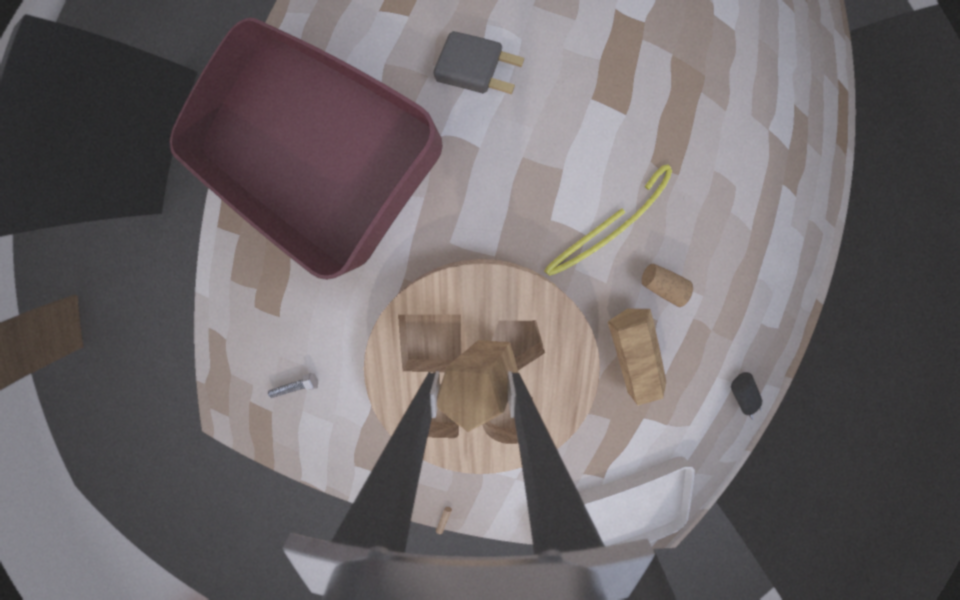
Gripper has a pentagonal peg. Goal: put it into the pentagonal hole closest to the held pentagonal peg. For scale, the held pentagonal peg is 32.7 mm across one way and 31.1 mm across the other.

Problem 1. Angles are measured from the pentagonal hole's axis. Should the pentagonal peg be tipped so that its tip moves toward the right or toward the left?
Its tip should move toward the left.
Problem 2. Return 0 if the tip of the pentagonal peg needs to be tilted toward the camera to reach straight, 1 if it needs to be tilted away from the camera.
0
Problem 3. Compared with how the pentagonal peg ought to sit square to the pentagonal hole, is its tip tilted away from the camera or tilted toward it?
Away from the camera
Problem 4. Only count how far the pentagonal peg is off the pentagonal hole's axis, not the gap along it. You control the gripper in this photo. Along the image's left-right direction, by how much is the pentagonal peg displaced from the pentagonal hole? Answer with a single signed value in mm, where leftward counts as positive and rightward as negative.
+17 mm
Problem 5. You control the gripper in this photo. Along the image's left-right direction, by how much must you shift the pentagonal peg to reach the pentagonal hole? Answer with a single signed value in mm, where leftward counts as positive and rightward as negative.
-17 mm
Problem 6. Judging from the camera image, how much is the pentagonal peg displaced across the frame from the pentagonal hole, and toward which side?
17 mm toward the left
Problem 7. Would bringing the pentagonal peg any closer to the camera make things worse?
No
